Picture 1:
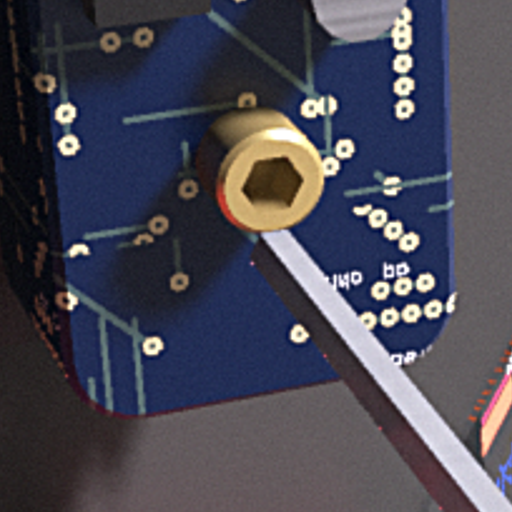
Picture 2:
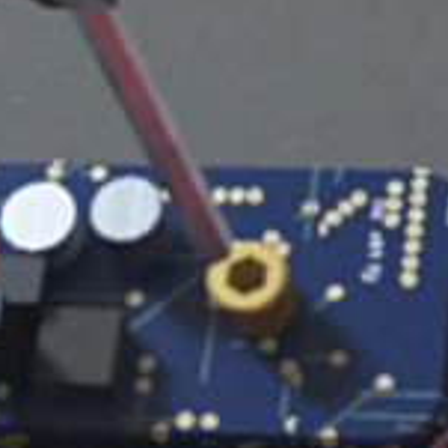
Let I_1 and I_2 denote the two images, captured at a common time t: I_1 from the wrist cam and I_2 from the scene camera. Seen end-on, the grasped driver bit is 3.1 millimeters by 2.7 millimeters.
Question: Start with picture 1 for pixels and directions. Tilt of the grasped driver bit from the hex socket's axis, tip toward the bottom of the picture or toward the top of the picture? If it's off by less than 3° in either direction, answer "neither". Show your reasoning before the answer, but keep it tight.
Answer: Tip at (274,252)
30 mm back along its center line: (441,463)
If it were straight, that would be at (462,479)
The difference has a component of 19.9 px toward the top of the picture
At about 17.81 px/mm, that's 19.9 / 17.81 = 1.1 mm
Its back end leans asin(1.1 / 30) = 2° that way, so its tip points toward the bottom of the picture
Answer: neither

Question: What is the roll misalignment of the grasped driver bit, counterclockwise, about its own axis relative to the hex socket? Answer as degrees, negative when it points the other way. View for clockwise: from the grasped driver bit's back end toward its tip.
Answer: 0

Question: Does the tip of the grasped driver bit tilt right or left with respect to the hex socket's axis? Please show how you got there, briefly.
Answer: Tip at (274,252)
30 mm back along its center line: (441,463)
If it were straight, that would be at (462,479)
The difference has a component of 20.9 px left
At about 19.42 px/mm, that's 20.9 / 19.42 = 1.1 mm
Its back end leans asin(1.1 / 30) = 2° that way, so its tip points right
Answer: right
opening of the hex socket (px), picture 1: (272,184)
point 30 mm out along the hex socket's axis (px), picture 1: (448,386)
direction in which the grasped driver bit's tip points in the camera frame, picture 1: [-0.37, -0.40, 0.84]
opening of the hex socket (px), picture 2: (246,275)
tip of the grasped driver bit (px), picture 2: (217,249)
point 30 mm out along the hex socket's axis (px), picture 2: (172,83)
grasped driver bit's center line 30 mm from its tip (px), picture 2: (119,59)
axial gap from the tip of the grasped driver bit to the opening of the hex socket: 10.0 mm
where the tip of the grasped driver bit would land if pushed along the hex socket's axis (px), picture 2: (240,308)
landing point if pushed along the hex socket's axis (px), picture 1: (223,190)

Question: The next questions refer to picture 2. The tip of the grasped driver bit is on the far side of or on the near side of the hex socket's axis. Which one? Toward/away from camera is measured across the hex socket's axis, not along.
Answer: near side
